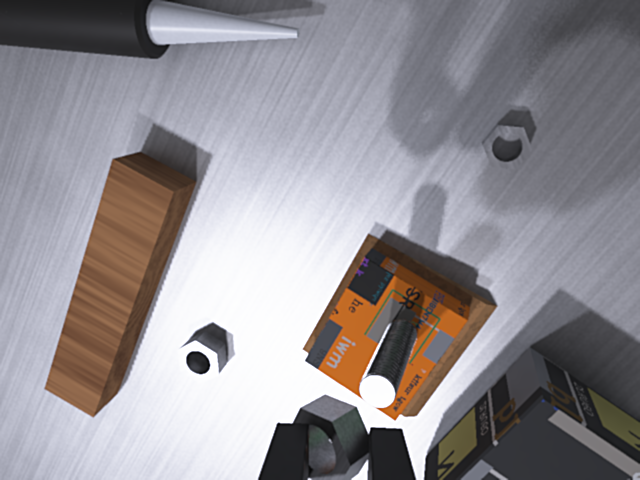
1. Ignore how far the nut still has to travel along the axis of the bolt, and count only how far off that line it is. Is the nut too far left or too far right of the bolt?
left
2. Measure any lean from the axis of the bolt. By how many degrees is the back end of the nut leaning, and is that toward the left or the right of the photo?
23°, toward the left.
